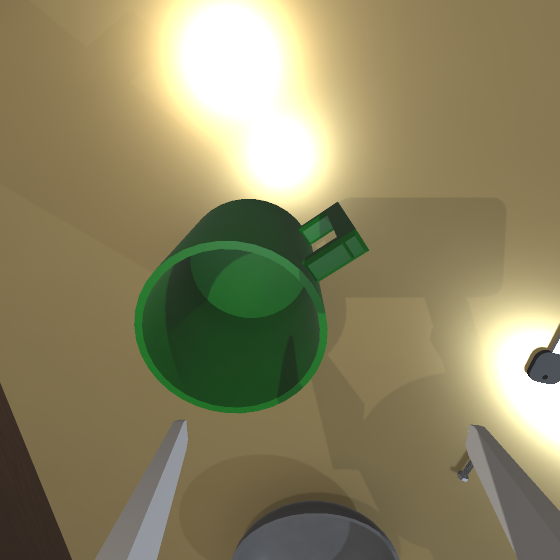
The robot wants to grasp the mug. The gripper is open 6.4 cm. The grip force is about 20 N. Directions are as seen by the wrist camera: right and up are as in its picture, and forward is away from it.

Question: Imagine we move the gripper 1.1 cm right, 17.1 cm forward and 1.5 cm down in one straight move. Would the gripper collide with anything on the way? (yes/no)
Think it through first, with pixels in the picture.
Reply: Path of the gripper's tip: (326, 432) to (312, 357)
Height above the table: 18.8 cm to 3.3 cm
After 12.6 cm, a finger hits the mug at (250, 406).
Answer: yes
